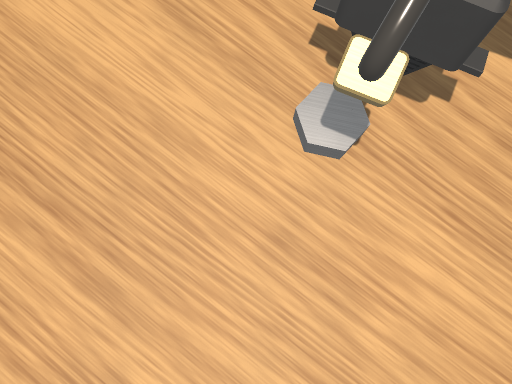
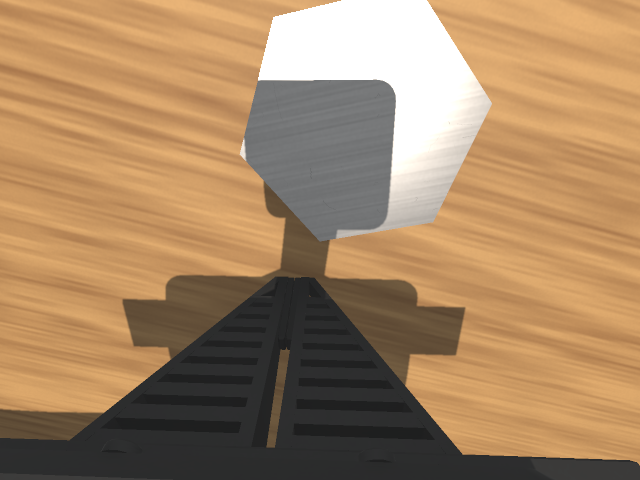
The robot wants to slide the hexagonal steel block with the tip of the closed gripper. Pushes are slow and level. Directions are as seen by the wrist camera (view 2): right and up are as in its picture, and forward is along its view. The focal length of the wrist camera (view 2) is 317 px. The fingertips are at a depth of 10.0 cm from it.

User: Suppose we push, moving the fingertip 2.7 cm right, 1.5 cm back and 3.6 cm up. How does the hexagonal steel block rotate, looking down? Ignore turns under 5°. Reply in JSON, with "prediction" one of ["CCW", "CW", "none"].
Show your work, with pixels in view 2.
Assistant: The push goes from (295, 282) to (389, 156).
In view 2, it goes mostly up.
The center of mass is at (357, 128).
The push's line passes right of the center of mass.
Pushing up, right of the center of mass, turns it counterclockwise.
Answer: {"prediction": "CCW"}
